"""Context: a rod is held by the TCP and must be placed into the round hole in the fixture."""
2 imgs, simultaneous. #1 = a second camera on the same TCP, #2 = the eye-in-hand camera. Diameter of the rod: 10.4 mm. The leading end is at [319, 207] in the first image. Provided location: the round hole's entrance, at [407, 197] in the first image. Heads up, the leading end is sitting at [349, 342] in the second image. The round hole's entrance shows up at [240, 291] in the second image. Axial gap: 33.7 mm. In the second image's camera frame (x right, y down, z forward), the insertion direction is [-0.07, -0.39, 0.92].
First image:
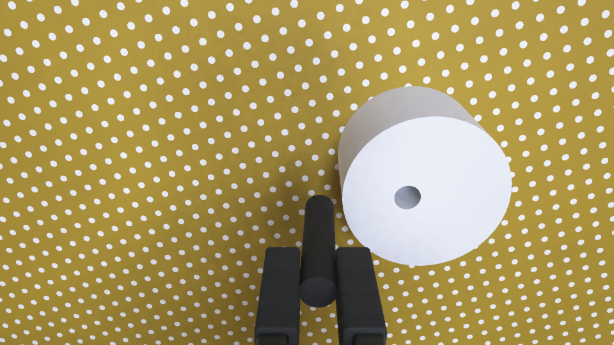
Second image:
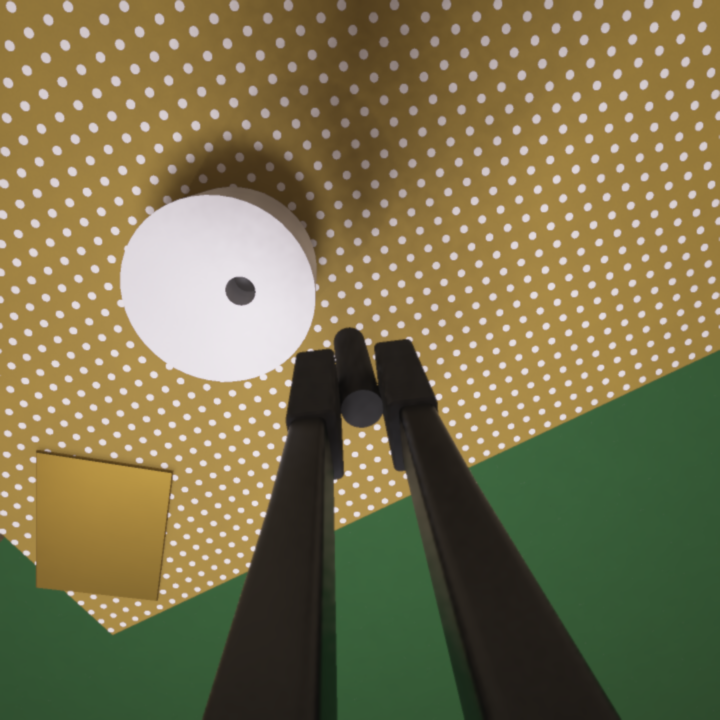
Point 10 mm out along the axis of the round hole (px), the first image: [411, 208]
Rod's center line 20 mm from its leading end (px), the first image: [319, 237]
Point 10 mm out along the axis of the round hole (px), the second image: [236, 298]
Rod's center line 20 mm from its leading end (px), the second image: [353, 365]
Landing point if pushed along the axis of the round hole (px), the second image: [344, 312]
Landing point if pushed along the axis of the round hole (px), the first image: [319, 168]
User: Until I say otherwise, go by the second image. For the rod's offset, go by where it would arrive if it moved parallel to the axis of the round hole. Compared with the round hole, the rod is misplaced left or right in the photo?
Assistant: Right
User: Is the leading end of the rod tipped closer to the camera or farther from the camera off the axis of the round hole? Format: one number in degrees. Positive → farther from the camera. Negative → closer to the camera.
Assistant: 0
